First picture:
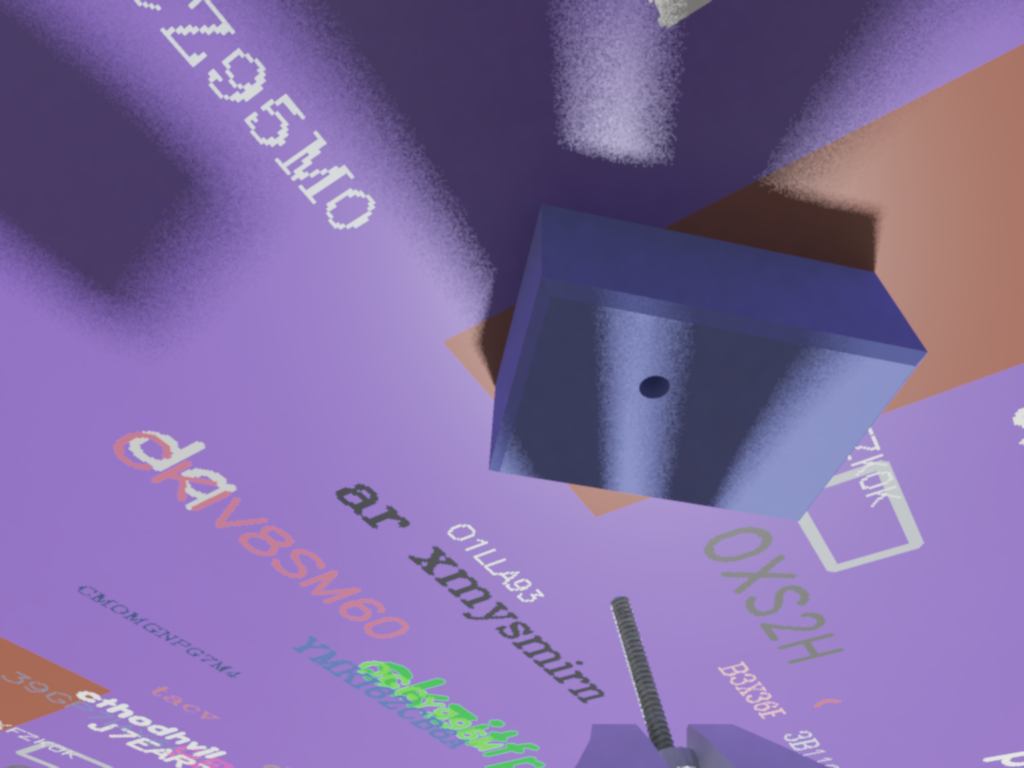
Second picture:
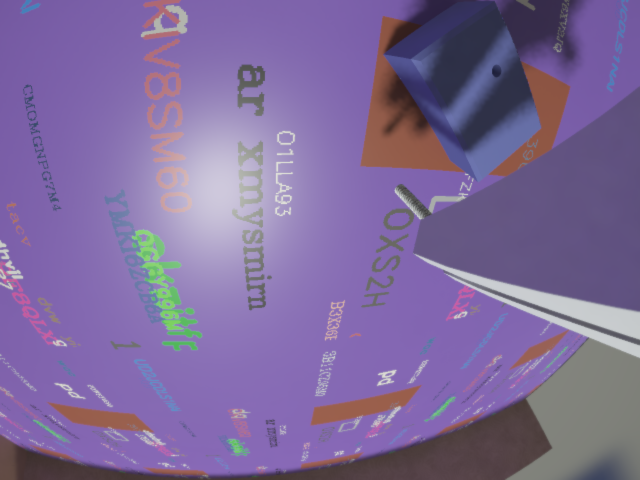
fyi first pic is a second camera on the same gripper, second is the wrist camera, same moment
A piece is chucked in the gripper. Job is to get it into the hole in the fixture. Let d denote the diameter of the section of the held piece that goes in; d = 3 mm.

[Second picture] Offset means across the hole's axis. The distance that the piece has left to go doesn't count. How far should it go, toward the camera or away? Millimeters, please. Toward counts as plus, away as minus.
-12 mm
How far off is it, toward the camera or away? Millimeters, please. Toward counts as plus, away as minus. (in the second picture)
+12 mm
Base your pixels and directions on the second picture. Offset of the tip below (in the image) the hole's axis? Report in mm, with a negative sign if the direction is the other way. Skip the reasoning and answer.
40
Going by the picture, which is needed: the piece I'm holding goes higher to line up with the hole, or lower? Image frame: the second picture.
higher
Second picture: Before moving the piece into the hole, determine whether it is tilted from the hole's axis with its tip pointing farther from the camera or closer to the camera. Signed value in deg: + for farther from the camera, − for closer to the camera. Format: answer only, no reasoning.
-10
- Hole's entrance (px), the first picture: [654, 387]
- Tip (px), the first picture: [619, 600]
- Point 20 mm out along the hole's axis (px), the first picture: [680, 531]
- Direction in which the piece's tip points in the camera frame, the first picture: [-0.15, -0.63, 0.76]
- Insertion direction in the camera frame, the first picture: [0.03, -0.65, 0.76]
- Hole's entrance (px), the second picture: [496, 71]
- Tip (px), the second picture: [399, 188]
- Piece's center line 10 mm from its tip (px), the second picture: [421, 211]
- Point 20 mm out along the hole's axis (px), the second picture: [556, 90]
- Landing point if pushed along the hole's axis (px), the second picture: [397, 186]
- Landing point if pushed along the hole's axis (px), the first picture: [618, 593]
